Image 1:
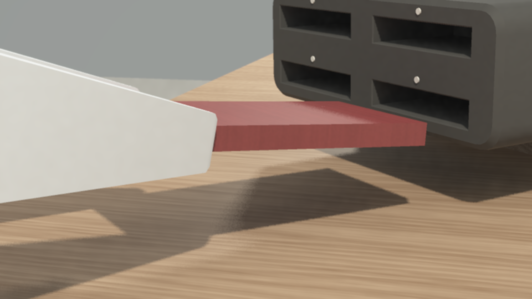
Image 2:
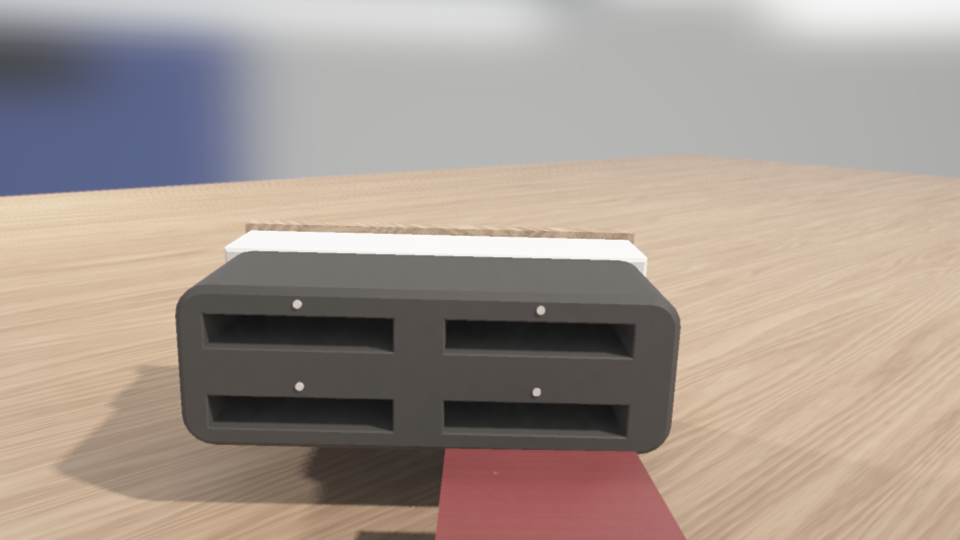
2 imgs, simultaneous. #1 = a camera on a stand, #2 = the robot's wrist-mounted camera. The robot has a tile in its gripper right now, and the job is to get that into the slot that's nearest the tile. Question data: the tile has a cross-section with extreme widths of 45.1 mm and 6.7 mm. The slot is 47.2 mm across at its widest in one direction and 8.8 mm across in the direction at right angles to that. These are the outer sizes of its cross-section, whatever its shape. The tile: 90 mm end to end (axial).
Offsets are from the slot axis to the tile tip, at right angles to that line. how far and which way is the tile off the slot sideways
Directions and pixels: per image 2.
0.9 mm left

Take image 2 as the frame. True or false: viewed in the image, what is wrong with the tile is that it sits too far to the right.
False

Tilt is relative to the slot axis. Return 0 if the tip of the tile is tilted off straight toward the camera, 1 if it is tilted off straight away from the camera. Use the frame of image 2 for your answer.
1

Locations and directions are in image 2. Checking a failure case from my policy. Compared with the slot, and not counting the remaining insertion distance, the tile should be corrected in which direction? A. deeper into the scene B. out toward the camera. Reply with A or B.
B

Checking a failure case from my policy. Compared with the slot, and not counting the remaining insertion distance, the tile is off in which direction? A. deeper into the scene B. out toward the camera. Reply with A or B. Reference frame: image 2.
A

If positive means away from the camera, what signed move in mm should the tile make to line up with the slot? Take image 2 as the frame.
-4.3 mm
